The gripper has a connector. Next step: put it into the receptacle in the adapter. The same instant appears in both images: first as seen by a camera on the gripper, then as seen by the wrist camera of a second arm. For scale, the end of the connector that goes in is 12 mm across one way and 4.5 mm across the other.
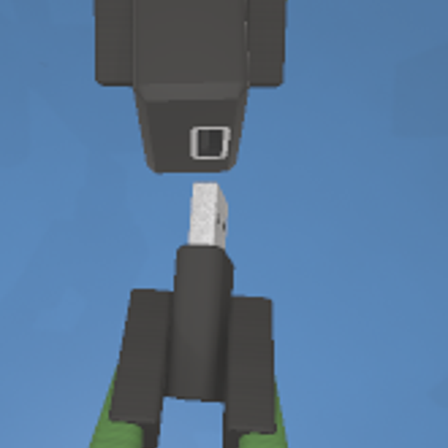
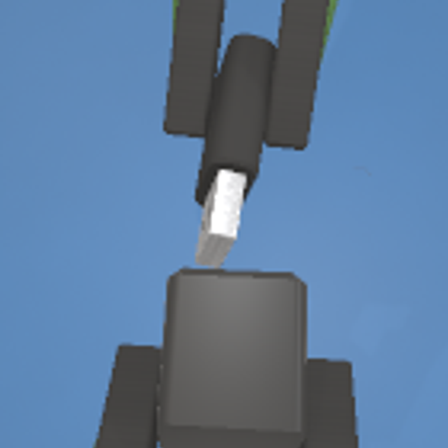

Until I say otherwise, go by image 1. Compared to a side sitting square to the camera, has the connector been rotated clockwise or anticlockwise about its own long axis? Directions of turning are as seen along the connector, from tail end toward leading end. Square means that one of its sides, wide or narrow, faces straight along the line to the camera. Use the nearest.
Anticlockwise
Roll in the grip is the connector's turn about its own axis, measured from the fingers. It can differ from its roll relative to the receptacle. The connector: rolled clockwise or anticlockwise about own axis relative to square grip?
Anticlockwise
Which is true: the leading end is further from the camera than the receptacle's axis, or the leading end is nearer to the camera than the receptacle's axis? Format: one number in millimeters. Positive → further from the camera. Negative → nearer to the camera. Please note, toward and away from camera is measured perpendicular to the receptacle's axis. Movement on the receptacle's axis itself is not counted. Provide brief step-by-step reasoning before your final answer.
Image 1: leading end at [211, 193], receptacle at [210, 143]
Image 2: leading end at [214, 252], receptacle at [210, 315]
Let g be the gap along the axis, d the offset away from image 1's camera, and s the offset to the right in image 1
s ≈ 0.0 mm
In image 1 it looks 9.1 mm out along the axis: 0.91 g + 0.41 d = 9.1
In image 2 it looks 10.5 mm out along the axis: 0.93 g - 0.38 d + 0.01 s = 10.5
Solving: g = 10.7 mm, d = -1.5 mm
=> -1.5
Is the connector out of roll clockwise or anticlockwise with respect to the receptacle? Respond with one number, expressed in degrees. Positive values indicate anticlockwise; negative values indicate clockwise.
12
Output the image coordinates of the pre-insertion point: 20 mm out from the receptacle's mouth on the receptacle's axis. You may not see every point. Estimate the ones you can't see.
[213, 244]
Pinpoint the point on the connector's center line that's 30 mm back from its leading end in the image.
[199, 354]
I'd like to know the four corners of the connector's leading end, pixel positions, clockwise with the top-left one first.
[192, 182], [217, 181], [228, 204], [205, 204]
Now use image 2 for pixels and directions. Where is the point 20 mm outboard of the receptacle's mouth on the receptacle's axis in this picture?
[216, 206]
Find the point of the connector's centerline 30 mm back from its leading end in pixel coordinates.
[238, 102]
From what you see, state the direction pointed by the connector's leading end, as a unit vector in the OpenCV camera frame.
[-0.16, 0.92, -0.37]
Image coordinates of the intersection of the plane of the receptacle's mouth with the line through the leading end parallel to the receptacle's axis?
[211, 312]
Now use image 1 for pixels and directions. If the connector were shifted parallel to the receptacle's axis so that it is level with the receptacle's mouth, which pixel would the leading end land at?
[209, 140]
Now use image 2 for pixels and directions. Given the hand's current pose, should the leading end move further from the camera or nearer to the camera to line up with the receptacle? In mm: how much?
Further, 1.5 mm
